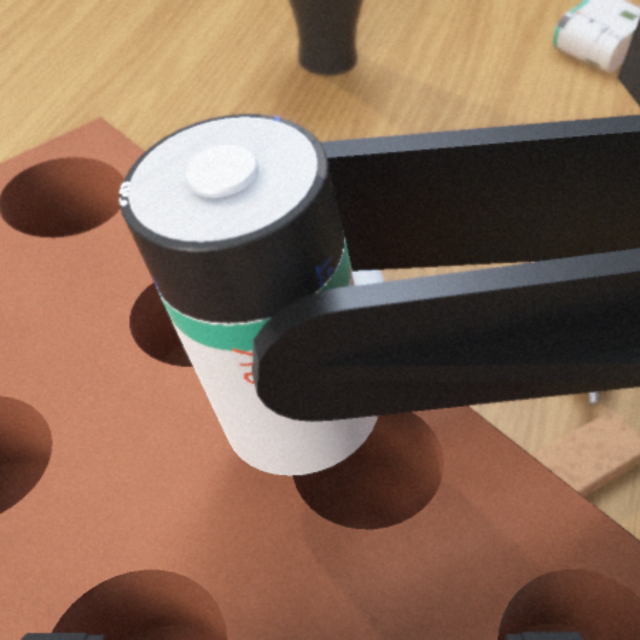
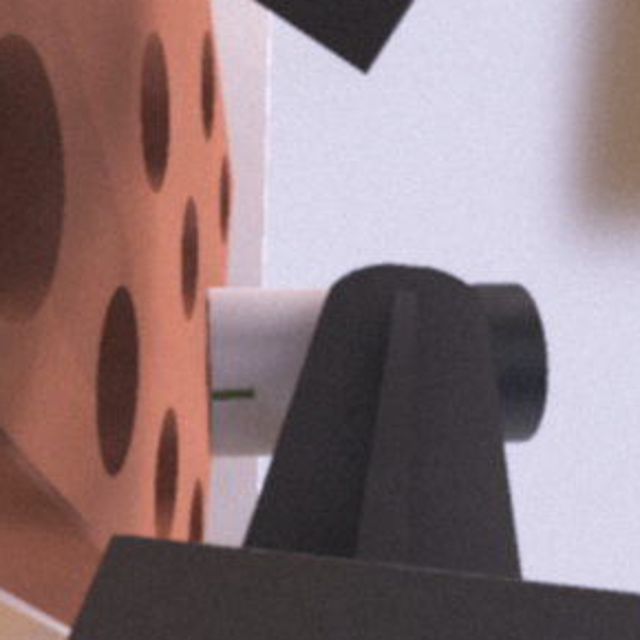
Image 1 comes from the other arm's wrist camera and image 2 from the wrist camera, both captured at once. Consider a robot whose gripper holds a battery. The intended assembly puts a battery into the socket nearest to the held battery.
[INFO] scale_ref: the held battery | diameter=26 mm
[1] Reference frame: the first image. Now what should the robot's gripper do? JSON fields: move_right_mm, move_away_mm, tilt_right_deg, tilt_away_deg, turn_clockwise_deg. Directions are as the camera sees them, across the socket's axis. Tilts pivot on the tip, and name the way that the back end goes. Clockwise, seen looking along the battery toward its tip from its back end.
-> {"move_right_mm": 10.7, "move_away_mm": -4.1, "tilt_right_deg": 8, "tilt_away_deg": -1, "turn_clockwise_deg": 0}
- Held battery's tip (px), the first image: (302, 409)
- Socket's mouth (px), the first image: (368, 461)
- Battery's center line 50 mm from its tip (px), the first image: (223, 175)
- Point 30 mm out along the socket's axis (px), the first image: (369, 351)
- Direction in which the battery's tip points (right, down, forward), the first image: [0.08, 0.64, 0.77]
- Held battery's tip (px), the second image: (207, 373)
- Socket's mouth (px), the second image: (119, 380)
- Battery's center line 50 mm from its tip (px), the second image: (518, 361)
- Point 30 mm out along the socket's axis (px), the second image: (335, 383)
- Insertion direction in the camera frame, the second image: [-1.00, -0.02, -0.04]
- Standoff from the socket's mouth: 11 mm
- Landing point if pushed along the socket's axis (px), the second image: (136, 372)
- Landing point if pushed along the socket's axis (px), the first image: (305, 444)

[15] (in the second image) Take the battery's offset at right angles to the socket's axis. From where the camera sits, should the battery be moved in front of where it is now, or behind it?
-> in front

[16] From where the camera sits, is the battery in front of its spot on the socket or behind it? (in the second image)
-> behind

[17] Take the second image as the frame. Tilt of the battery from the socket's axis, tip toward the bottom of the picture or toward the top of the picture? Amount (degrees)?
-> Down, 3°

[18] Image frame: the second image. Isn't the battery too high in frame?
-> Yes

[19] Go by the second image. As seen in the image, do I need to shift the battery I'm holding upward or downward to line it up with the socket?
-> downward
